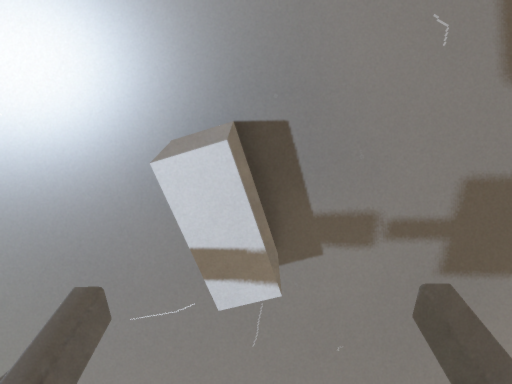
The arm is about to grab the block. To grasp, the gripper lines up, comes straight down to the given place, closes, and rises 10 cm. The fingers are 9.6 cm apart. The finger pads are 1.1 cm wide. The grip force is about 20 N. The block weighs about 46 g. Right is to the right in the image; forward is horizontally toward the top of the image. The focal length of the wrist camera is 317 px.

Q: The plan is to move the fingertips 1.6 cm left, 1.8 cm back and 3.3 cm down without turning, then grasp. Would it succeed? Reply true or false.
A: true

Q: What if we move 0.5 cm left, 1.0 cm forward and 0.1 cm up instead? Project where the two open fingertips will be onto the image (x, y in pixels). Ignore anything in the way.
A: (83, 280) and (407, 277)

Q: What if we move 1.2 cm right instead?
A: (148, 303) and (455, 301)

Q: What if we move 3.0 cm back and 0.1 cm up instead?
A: (124, 369) and (398, 368)
